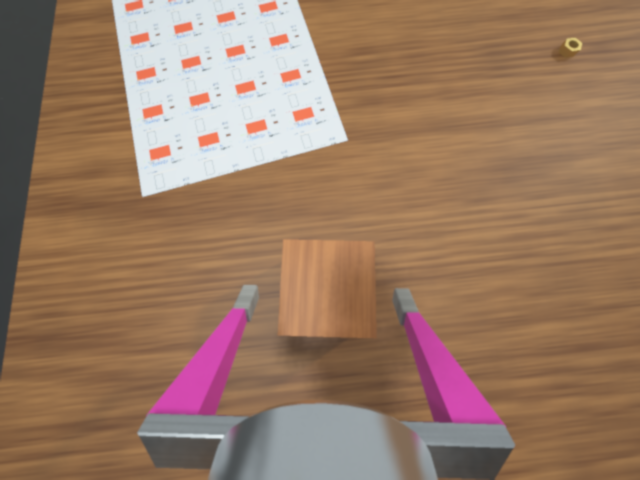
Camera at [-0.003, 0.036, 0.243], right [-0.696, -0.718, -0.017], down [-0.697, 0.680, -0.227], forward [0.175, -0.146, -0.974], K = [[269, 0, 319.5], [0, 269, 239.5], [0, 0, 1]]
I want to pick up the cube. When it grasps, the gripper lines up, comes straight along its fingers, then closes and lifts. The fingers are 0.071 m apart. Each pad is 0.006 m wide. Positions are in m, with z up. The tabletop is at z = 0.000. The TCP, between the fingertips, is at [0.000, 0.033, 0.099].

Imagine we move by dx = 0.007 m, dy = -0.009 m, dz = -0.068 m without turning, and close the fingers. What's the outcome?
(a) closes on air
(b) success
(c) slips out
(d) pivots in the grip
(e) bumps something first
b
